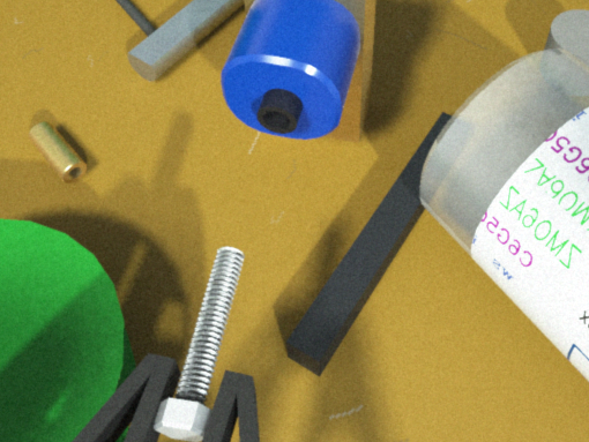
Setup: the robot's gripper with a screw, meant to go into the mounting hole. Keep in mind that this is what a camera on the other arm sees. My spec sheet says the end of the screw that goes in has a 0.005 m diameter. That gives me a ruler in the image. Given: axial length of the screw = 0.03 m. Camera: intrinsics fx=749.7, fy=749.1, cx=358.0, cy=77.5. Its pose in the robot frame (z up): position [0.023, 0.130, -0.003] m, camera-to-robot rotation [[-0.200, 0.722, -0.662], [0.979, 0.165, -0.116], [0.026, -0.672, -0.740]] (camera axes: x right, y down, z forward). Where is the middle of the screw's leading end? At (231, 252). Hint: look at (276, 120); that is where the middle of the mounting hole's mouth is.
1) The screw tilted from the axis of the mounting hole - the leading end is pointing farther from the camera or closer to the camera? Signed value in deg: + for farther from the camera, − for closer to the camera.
-2
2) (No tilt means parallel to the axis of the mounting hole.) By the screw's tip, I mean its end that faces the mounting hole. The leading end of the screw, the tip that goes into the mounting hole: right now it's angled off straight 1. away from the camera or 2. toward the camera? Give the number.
2
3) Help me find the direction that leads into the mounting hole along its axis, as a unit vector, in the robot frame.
[-1.00, 0.00, 0.00]
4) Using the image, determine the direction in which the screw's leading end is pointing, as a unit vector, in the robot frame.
[-1.00, -0.05, 0.04]
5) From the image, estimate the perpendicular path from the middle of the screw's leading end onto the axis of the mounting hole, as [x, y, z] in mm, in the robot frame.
[0.0, -1.4, -3.6]
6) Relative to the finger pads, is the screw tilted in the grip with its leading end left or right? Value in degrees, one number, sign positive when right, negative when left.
-3
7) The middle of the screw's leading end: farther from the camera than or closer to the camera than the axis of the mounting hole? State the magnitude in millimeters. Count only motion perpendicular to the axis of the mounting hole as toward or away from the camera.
Closer, 3.8 mm
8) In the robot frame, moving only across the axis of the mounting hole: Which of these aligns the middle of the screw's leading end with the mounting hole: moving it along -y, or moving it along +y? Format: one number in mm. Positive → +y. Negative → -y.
-1.4
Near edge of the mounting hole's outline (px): (279, 112)
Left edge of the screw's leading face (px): (218, 249)
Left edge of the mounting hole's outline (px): (263, 115)
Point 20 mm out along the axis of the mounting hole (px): (248, 200)
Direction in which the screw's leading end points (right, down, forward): [0.15, -0.76, 0.64]
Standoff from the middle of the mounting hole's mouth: 33.1 mm
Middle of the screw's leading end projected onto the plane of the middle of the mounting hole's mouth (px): (282, 110)
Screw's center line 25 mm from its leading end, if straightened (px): (180, 396)
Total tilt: 4°
